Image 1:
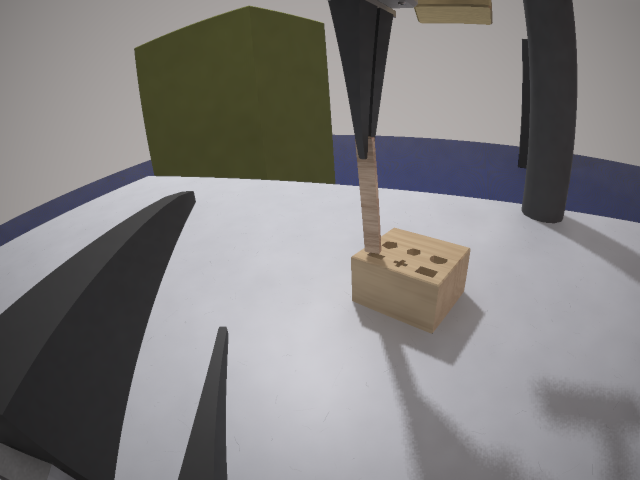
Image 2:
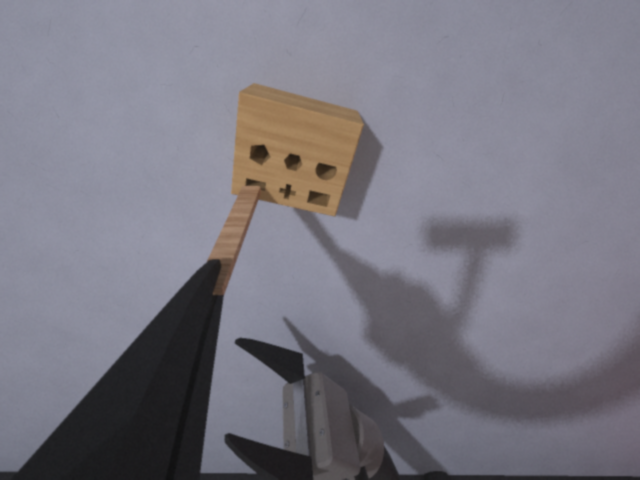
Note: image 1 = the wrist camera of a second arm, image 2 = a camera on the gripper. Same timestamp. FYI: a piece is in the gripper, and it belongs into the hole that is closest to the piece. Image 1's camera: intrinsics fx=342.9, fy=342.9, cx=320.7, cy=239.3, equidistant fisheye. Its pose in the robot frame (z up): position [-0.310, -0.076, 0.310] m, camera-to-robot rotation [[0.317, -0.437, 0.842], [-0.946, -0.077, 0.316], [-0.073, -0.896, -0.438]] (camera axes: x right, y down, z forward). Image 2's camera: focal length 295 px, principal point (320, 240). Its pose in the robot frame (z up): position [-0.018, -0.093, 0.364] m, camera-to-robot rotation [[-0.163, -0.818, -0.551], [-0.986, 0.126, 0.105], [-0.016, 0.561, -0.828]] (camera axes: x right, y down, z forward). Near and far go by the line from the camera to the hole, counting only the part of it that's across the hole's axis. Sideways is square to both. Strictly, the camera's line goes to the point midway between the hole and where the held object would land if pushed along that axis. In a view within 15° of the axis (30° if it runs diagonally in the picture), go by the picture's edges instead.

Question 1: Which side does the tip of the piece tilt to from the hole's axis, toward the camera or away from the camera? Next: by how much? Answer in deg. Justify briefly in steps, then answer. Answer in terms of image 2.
Tip at (251, 188)
50 mm back along its center line: (231, 237)
If it were straight, that would be at (231, 230)
The difference has a component of 7.0 px away from the camera
At about 1.58 px/mm, that's 7.0 / 1.58 = 4.4 mm
Its back end leans asin(4.4 / 50) = 5° that way, so its tip points toward the camera
Answer: toward, 5 deg
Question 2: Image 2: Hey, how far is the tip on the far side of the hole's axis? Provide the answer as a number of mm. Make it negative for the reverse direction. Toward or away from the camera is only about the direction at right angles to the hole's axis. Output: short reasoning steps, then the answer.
Image 2: tip at (251, 188), hole at (255, 184)
Image 1: tip at (373, 251), hole at (376, 255)
Let g be the gap along the axis, d the offset away from image 2's camera, and s the offset to the right in image 2
s ≈ -0.9 mm
In image 2 it looks 3.5 mm out along the axis: 0.45 g + 0.89 d = 3.5
In image 1 it looks 2.9 mm out along the axis: 0.87 g - 0.31 d - 0.37 s = 2.9
Solving: g = 3.7 mm, d = 2.1 mm
Answer: 2.1
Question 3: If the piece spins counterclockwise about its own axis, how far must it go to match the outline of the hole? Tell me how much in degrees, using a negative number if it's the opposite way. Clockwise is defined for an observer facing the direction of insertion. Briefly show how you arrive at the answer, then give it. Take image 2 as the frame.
Across its tip, its midline runs from (243, 188) to (260, 188)
Matched to the hole, that would run from (243, 187) to (260, 190)
So it's rolled about 13° counterclockwise
Answer: -13
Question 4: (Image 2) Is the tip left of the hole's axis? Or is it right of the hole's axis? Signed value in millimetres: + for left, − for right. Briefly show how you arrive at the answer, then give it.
Tip at (251, 188), hole at (255, 184)
Gap along the axis ≈ 3.7 mm
Pushed straight in, it lands at (253, 186)
Its miss has a component of 1.4 px left
Scale that way ≈ 1.59 px/mm
Offset = 1.4 / 1.59 = 0.9 mm
Answer: 0.9
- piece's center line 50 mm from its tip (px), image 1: (368, 189)
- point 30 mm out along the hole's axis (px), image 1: (375, 218)
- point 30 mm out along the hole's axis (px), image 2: (245, 206)
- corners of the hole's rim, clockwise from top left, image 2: (246, 178), (266, 182), (265, 190), (245, 186)
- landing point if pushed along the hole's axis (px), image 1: (373, 256)
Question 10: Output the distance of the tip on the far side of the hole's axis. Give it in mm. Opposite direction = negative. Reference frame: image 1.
-0.6
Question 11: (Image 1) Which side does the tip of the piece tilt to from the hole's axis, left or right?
right
